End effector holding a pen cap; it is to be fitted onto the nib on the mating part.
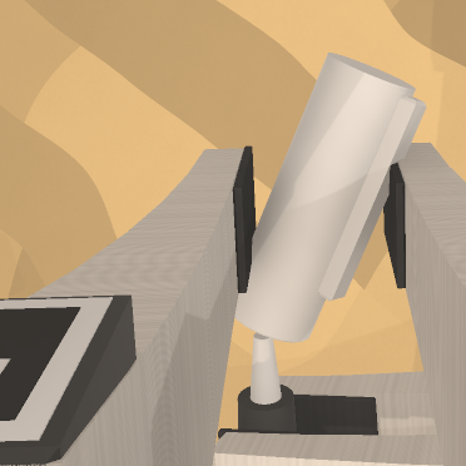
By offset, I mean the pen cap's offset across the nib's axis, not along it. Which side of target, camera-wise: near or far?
Near.

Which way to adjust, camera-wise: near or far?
Far.

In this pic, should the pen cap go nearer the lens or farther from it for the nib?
Farther

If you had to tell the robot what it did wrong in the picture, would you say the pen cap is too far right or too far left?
I'd say it's too far right.

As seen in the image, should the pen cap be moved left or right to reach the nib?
Left

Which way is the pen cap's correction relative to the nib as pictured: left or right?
Left

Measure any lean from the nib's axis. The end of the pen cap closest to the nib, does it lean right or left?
It leans left.
